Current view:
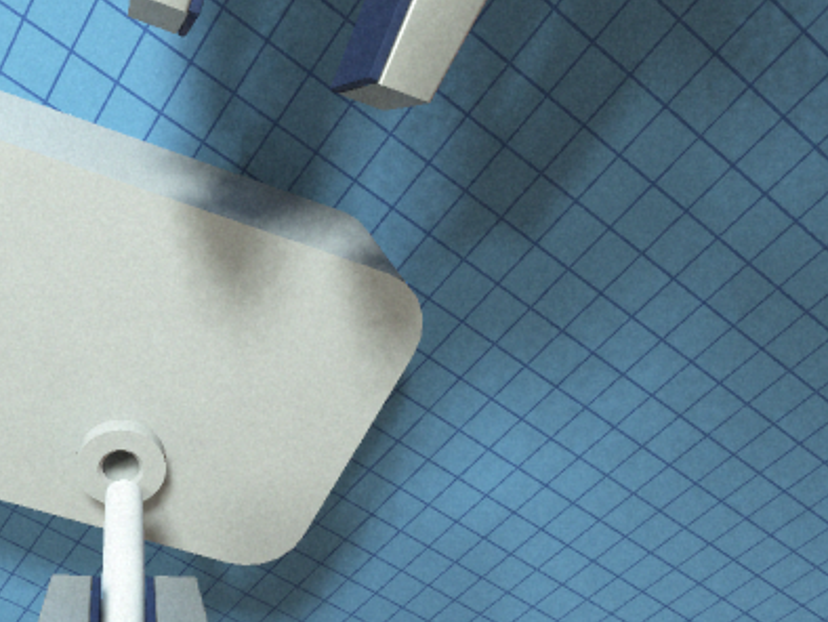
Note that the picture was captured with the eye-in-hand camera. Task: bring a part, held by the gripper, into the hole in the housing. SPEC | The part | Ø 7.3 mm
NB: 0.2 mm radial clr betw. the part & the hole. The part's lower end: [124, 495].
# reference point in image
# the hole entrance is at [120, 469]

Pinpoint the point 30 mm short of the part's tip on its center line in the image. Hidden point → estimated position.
[123, 599]
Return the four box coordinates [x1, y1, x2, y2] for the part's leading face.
[105, 480, 142, 510]
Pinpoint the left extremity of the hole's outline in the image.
[102, 468]
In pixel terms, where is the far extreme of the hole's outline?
[120, 484]
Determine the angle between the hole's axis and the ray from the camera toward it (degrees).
33°
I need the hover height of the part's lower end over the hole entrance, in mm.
8.3 mm
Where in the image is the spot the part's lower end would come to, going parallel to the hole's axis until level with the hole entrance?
[124, 472]
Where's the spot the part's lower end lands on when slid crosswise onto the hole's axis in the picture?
[120, 492]
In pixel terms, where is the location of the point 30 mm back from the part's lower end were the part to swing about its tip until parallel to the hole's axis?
[121, 599]
